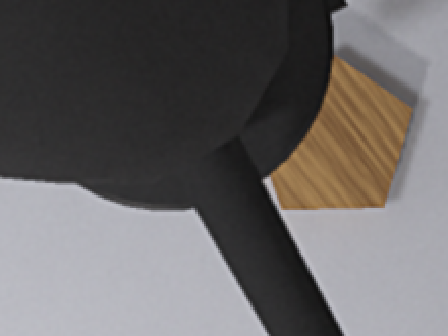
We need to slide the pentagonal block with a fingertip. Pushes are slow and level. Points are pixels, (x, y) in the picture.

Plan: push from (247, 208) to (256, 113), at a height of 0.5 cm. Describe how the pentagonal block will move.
It slides, and turns clockwise by about 15° (seen from above).
